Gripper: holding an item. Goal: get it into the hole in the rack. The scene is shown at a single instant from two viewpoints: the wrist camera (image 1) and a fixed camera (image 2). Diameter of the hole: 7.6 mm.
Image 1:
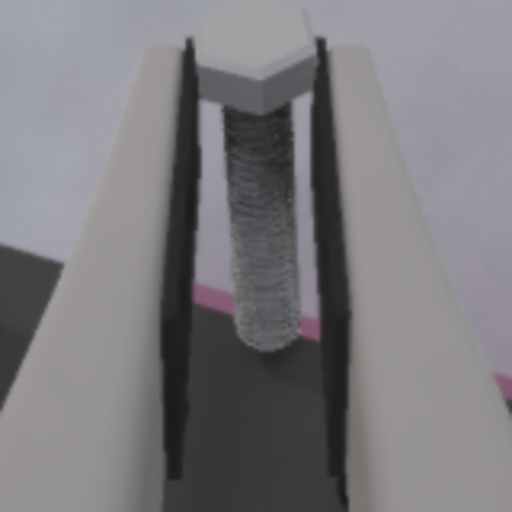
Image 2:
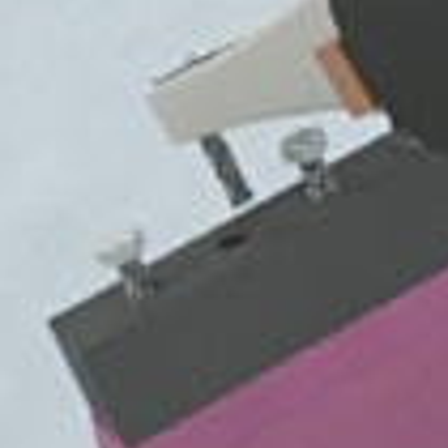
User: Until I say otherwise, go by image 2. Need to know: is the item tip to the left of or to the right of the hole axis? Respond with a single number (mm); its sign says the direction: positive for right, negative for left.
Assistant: 5.3
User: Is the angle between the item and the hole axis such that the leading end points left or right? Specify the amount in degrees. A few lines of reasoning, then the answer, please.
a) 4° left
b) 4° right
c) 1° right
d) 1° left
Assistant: Leading end at [243, 202]
30 mm back along its center line: [179, 81]
If it were straight, that would be at [189, 79]
The difference has a component of 9.6 px left
At about 4.75 px/mm, that's 9.6 / 4.75 = 2.0 mm
Its back end leans asin(2.0 / 30) = 4° that way, so its leading end points right
Answer: b
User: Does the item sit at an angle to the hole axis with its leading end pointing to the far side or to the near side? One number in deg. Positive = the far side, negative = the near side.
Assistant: -3
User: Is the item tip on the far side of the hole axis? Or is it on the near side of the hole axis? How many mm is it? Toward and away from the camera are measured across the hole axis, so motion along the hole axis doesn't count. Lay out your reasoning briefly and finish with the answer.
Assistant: Image 2: leading end at [243, 202], hole at [233, 239]
Image 1: leading end at [268, 326], hole at [145, 406]
Let g be the gap along the axis, d the offset away from image 2's camera, and s the offset to the right in image 2
s ≈ 5.3 mm
In image 2 it looks 6.5 mm out along the axis: 0.93 g + 0.37 d = 6.5
In image 1 it looks 11.9 mm across the axis (right is positive): 0.7 d + 0.71 s = 11.9
Solving: g = 2.4 mm, d = 11.6 mm
Answer: 11.6 mm to the far side
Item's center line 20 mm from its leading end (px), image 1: [260, 165]
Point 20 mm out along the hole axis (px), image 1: [128, 264]
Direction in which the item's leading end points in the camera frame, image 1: [0.01, 0.83, 0.55]
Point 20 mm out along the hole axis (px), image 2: [196, 158]
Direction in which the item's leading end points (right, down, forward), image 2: [0.44, 0.83, 0.35]
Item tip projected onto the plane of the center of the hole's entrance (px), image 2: [248, 211]
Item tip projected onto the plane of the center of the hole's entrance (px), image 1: [268, 342]
